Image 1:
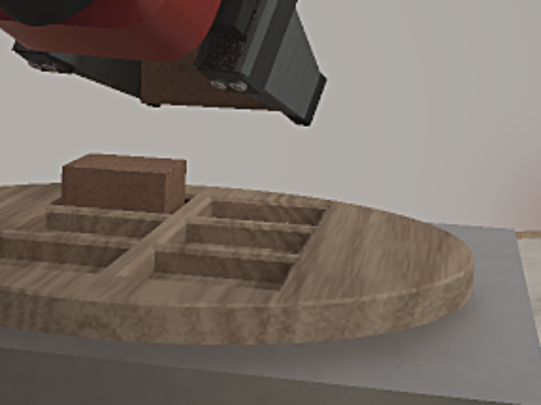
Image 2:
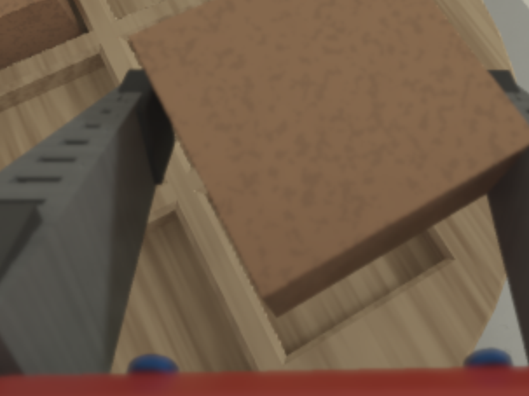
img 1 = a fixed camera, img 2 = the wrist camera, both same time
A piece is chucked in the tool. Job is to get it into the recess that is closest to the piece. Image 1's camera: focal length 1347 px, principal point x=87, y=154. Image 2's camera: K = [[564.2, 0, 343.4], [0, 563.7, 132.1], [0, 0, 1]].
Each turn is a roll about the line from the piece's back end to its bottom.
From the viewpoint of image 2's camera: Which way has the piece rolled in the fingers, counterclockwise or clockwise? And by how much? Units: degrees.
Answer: 29 degrees counterclockwise
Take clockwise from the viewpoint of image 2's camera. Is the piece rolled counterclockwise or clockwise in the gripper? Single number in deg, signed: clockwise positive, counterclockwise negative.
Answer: -29
